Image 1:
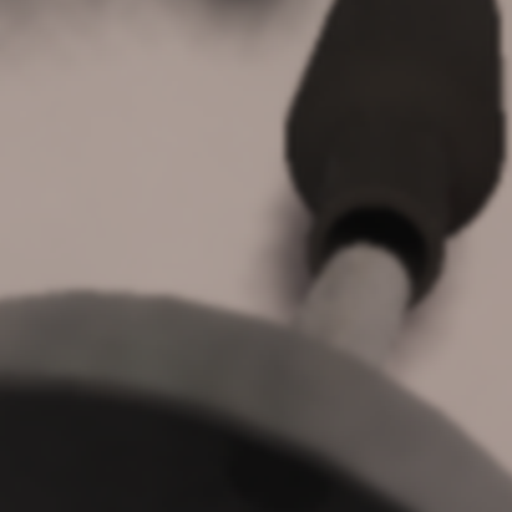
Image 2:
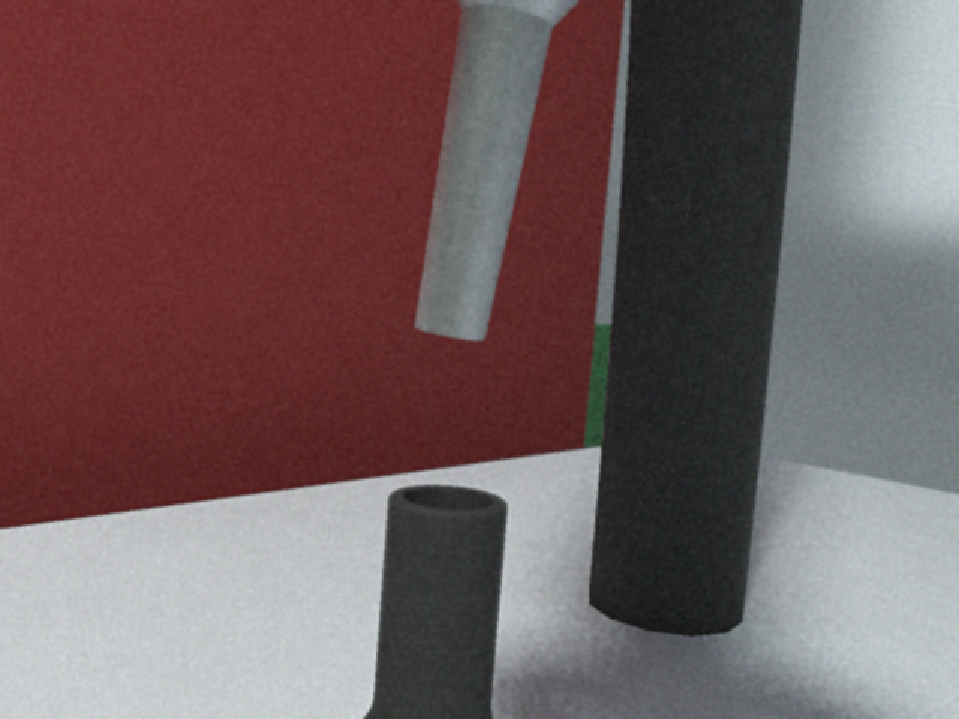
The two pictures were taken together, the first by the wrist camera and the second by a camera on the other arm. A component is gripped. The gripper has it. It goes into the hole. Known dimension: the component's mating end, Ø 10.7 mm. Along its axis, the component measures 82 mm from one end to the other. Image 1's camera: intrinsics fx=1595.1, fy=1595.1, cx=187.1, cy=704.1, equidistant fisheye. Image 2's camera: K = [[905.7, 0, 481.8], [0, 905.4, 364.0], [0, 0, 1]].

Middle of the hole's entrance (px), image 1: [374, 254]
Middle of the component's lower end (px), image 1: [365, 287]
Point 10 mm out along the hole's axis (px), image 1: [368, 288]
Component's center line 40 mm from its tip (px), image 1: [272, 481]
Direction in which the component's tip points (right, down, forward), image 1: [0.27, -0.59, 0.76]
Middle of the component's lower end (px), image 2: [449, 333]
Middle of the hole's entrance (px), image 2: [448, 498]
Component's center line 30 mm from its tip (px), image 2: [495, 83]
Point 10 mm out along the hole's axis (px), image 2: [454, 421]
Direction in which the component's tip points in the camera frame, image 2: [-0.18, 0.98, 0.11]
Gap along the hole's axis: 21 mm
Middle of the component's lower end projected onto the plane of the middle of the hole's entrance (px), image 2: [436, 506]
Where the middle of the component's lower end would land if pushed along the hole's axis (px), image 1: [379, 213]
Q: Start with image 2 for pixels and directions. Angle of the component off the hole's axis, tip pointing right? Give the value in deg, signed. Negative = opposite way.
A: -5.8
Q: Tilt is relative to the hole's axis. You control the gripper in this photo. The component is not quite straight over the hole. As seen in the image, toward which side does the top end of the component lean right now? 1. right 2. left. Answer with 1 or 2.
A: 1
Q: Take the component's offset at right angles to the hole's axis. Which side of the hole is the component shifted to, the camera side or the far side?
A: The camera side, 5 mm.
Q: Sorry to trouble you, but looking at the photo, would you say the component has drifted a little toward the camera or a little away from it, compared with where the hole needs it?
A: toward
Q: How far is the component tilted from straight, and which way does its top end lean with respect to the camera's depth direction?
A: 1.7 degrees, top end toward the camera
